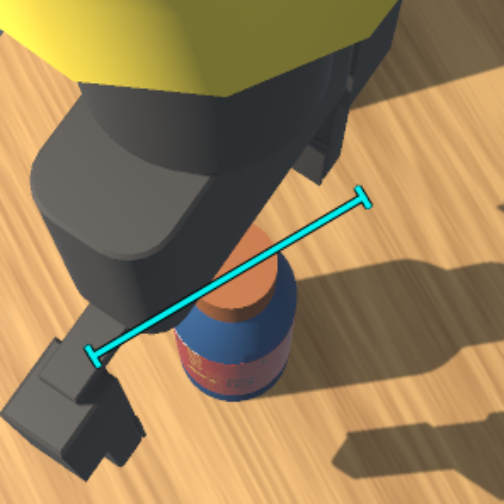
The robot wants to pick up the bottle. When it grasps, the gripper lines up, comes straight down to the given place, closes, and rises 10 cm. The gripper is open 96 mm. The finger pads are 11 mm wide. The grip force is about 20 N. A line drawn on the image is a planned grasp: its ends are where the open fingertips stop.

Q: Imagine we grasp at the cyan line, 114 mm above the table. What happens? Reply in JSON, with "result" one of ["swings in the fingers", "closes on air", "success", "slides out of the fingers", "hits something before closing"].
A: {"result": "success"}
